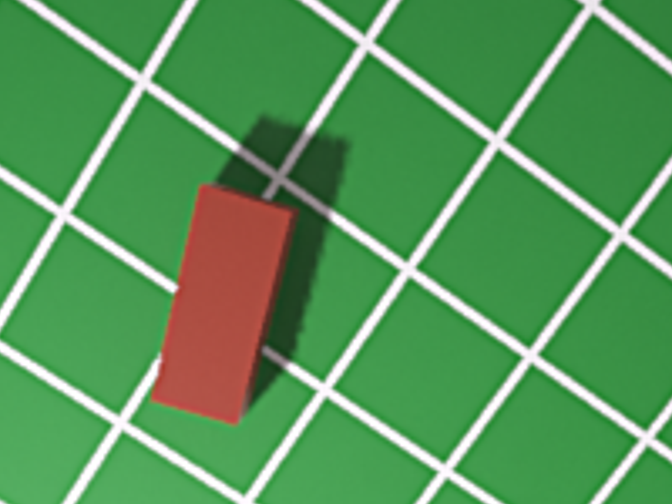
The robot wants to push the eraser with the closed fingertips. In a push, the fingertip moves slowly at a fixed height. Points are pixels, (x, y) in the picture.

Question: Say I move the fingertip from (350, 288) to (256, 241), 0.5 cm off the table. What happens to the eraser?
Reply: It slides, and turns counterclockwise by about 35° (seen from above).
